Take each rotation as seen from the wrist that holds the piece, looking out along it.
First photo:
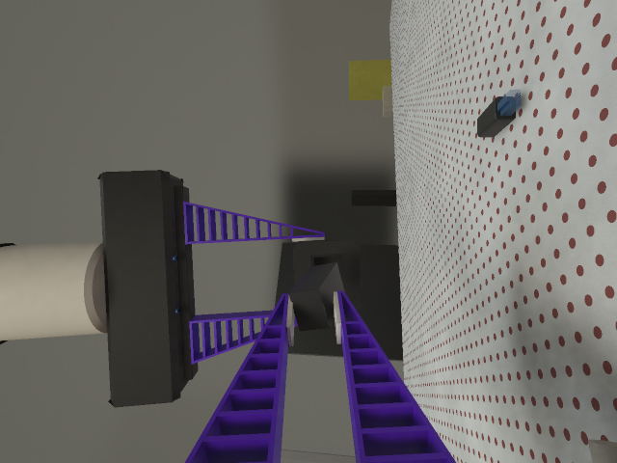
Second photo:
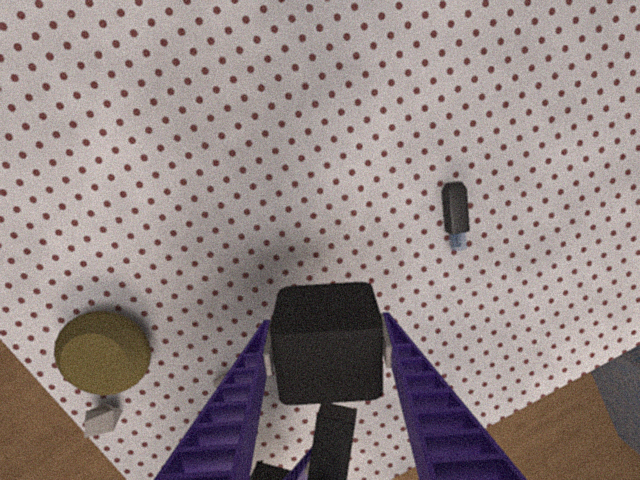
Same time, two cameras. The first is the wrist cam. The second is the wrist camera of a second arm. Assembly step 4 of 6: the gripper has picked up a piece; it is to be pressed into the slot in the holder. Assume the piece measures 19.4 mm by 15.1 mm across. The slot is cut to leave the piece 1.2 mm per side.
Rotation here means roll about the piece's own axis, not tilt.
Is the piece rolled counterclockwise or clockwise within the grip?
counterclockwise
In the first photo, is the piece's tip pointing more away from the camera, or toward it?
away
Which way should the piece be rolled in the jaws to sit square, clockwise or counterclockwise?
clockwise
